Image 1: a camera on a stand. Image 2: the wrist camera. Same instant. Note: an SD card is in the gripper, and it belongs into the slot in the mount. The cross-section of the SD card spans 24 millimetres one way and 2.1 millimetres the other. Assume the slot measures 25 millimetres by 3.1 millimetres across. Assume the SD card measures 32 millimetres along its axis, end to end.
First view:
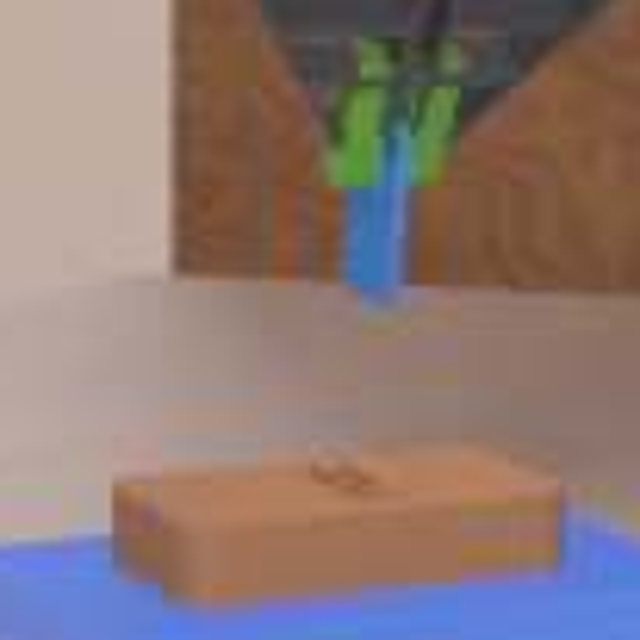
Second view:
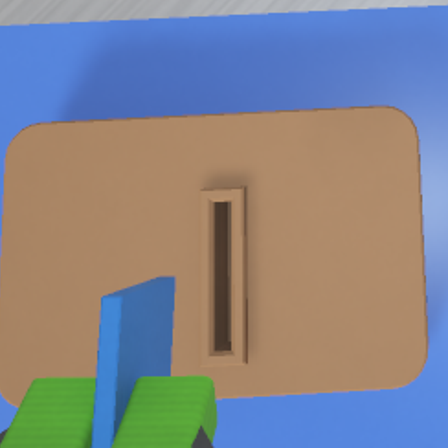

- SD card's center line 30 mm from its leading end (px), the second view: (108, 415)
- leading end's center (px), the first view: (369, 298)
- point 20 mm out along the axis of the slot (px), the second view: (193, 285)
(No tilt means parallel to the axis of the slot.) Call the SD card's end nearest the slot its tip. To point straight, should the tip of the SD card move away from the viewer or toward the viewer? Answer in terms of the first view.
away
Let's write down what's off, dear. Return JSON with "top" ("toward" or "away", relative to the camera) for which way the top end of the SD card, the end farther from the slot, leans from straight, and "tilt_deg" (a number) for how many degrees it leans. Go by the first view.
{"top": "away", "tilt_deg": 2}
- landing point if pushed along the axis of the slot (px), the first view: (370, 483)
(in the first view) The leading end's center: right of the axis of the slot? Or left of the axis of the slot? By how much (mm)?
right, 3 mm
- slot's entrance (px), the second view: (221, 275)
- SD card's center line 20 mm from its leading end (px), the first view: (377, 187)
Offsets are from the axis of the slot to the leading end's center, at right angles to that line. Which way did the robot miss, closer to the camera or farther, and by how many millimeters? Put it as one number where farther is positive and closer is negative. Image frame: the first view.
-9 mm
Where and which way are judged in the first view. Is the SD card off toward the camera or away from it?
toward
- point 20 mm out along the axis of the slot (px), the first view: (354, 365)
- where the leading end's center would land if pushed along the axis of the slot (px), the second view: (217, 334)
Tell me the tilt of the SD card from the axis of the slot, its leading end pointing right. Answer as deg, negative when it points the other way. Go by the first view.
-4
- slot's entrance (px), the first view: (354, 473)
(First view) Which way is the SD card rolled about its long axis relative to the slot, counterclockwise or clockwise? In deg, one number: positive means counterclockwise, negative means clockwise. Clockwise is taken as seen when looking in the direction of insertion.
-3
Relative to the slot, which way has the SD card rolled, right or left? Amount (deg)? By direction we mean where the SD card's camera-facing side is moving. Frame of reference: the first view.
left, 3°
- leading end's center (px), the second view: (163, 368)
